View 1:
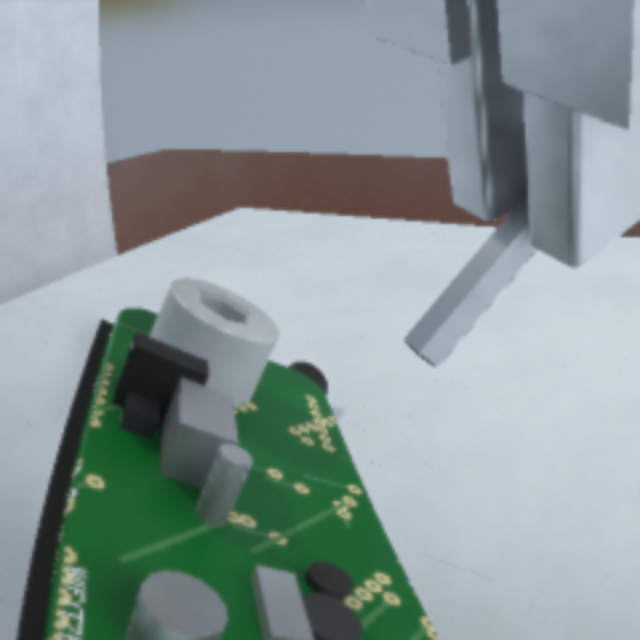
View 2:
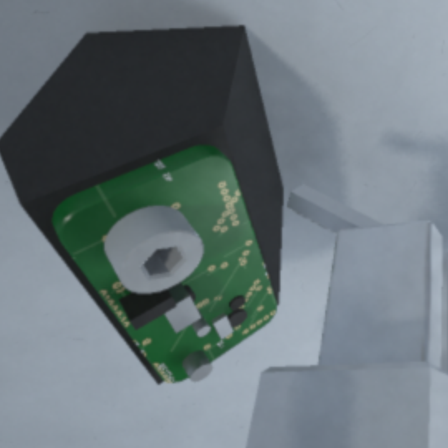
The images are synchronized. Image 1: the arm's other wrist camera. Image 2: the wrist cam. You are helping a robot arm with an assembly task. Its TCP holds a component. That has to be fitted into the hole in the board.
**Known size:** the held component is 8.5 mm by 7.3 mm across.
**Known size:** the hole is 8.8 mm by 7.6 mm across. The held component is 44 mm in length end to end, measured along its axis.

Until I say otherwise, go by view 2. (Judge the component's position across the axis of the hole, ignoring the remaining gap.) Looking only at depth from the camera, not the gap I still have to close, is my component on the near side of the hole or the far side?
It's on the far side.
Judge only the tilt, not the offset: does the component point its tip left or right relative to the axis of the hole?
Left
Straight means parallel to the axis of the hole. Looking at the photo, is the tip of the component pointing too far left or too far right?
It's pointing too far left.
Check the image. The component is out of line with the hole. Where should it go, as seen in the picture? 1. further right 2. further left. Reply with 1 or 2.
2
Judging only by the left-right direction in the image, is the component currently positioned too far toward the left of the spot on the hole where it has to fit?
No
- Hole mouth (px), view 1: (226, 307)
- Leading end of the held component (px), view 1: (420, 354)
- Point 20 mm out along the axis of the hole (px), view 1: (283, 186)
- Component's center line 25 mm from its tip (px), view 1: (515, 242)
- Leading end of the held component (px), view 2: (297, 197)
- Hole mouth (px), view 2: (164, 262)
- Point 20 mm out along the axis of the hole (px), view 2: (200, 318)
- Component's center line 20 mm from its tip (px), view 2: (354, 227)
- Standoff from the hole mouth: 4 mm
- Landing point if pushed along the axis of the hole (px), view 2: (289, 189)
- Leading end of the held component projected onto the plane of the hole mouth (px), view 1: (409, 374)
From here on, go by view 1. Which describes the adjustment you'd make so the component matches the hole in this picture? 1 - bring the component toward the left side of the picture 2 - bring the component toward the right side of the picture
1
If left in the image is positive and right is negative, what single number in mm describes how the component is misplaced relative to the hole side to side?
-31 mm
